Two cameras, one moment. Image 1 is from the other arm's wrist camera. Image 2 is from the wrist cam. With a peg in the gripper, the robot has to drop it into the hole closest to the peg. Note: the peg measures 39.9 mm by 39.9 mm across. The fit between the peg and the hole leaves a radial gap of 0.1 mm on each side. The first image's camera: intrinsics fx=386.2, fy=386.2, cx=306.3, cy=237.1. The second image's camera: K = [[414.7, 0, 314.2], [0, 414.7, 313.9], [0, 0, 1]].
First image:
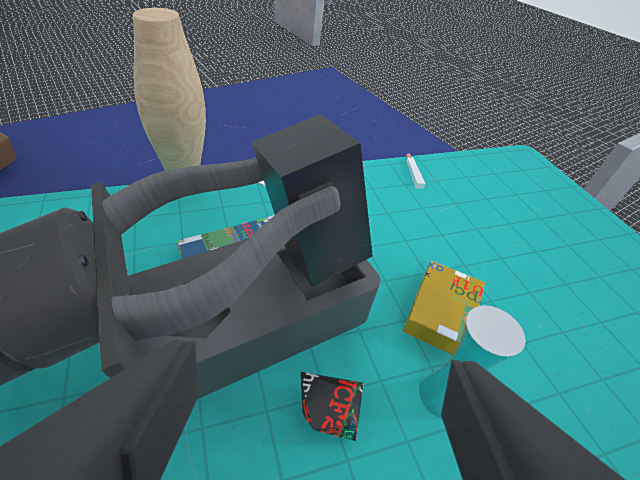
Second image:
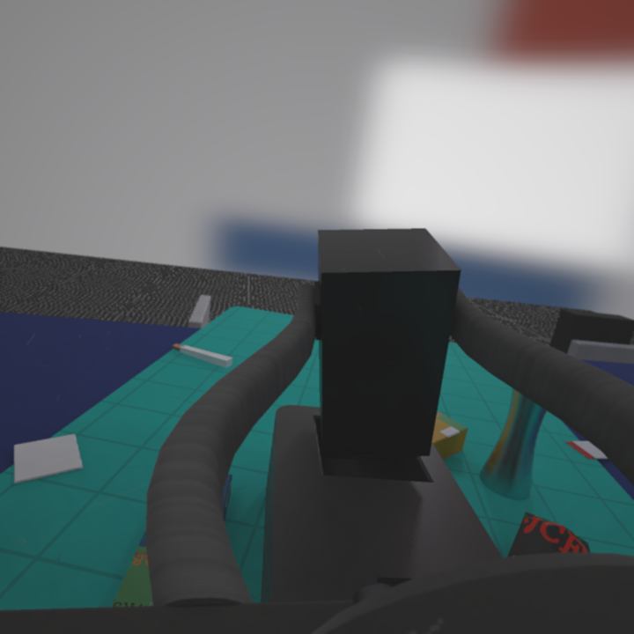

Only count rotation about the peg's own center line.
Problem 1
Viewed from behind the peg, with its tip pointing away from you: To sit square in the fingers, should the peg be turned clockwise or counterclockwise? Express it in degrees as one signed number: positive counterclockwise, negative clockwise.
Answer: 0

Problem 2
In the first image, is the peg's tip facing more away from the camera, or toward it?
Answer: away
